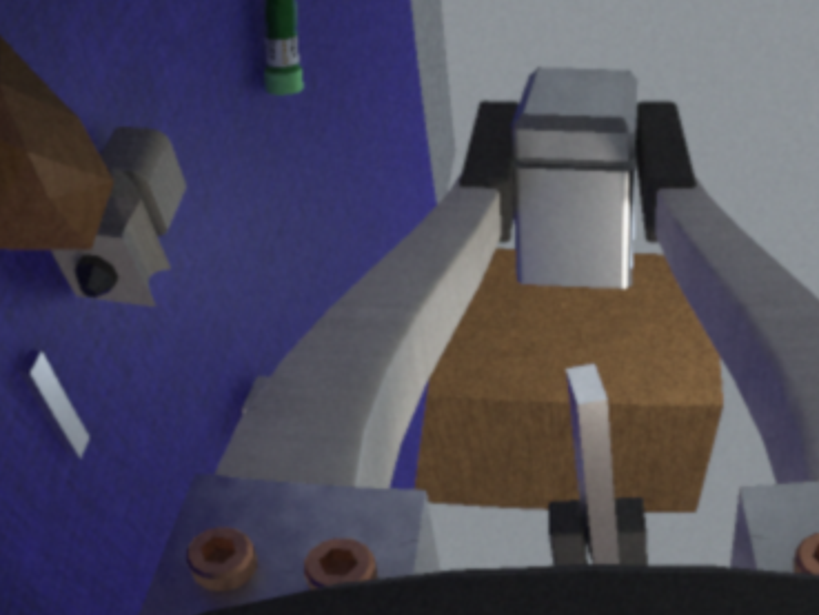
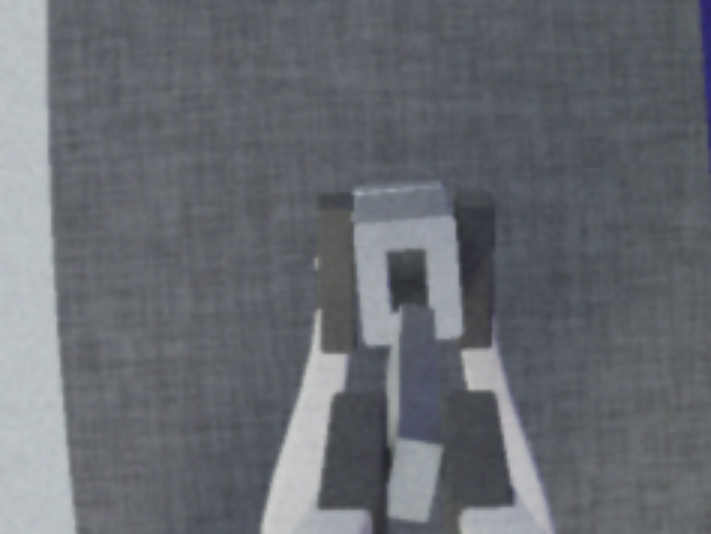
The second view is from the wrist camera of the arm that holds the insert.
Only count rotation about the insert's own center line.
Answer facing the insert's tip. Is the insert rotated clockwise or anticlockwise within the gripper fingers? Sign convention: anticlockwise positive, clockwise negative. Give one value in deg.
12
